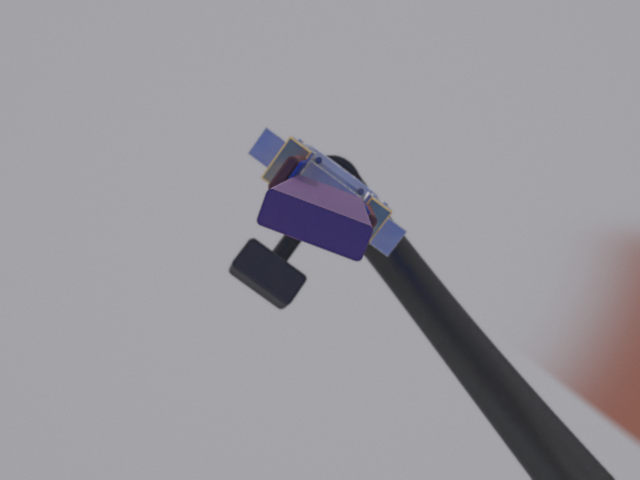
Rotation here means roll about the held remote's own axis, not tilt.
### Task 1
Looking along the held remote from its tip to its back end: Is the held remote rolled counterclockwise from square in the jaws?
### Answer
yes
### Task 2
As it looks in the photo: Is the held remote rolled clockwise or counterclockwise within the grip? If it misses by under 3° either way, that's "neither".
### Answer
counterclockwise
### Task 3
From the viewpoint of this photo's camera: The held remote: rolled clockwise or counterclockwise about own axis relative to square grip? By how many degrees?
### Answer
16° counterclockwise
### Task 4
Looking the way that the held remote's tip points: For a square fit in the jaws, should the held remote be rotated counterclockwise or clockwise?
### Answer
counterclockwise
